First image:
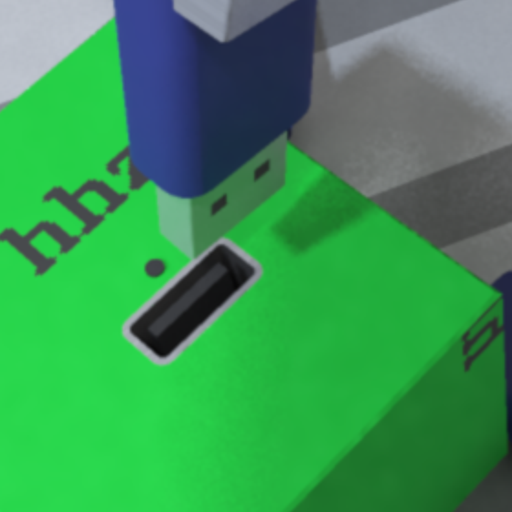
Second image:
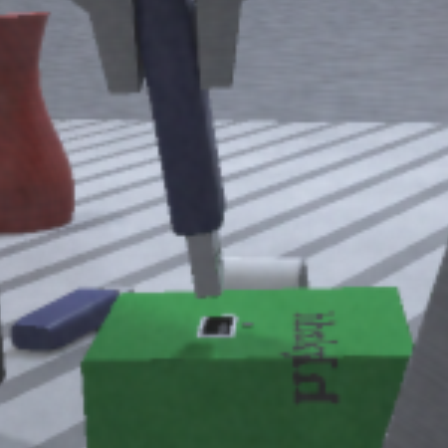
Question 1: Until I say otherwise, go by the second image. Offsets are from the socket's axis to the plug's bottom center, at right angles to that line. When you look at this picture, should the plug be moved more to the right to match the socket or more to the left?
right
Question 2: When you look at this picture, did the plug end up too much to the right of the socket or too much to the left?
left
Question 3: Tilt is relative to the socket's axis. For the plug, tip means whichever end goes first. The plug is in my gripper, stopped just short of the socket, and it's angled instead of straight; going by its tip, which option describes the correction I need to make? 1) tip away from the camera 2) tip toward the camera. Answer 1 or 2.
2
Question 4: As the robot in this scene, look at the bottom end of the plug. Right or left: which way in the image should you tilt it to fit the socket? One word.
left
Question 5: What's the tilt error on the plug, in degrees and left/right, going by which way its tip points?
7° right
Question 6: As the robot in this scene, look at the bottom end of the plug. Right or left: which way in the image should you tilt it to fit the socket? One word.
left
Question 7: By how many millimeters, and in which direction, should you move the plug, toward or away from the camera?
6.0 mm away from the camera
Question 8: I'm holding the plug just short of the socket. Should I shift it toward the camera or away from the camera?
I should shift it away from the camera.
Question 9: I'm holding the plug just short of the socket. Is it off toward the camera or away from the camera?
It's off toward the camera.
